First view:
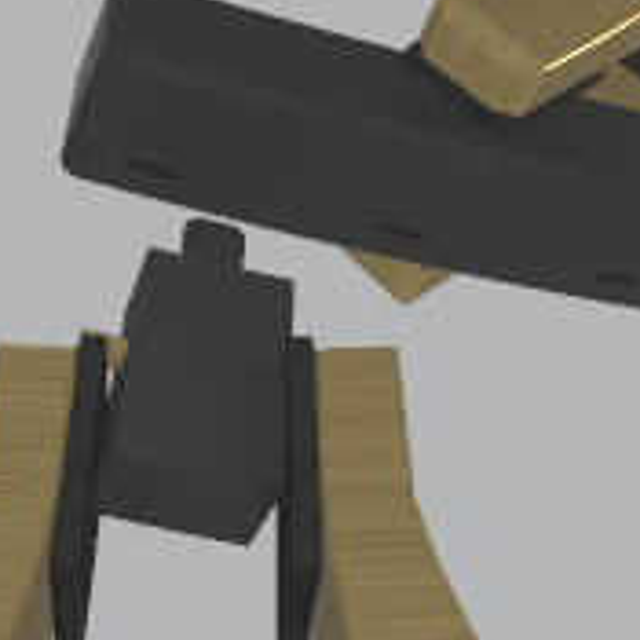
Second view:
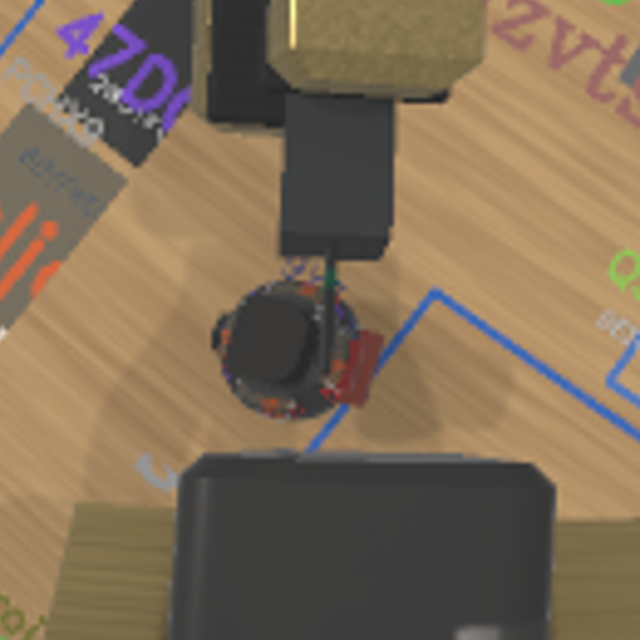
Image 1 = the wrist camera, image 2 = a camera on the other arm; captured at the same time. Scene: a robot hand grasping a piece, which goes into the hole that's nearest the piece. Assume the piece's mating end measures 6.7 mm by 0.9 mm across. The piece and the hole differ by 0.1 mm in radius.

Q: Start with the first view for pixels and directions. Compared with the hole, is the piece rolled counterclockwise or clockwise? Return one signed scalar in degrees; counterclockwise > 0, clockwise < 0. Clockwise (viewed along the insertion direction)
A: 3.5
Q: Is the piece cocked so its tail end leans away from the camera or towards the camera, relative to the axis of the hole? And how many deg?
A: towards, 0.7 degrees
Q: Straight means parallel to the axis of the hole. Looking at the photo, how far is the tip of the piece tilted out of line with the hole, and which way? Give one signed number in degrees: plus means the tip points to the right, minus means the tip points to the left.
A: 2.2°
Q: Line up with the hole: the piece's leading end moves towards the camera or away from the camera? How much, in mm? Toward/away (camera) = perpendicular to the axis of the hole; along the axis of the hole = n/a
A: towards, 2 mm
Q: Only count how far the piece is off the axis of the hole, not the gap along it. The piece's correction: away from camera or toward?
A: Toward the camera.
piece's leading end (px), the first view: (216, 224)
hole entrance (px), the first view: (151, 169)
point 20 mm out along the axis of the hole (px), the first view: (136, 297)
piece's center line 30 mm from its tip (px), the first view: (191, 442)
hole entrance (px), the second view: (320, 450)
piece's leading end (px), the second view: (325, 373)
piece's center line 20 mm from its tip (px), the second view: (336, 141)
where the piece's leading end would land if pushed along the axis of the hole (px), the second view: (321, 451)
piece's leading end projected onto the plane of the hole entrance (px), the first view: (218, 185)
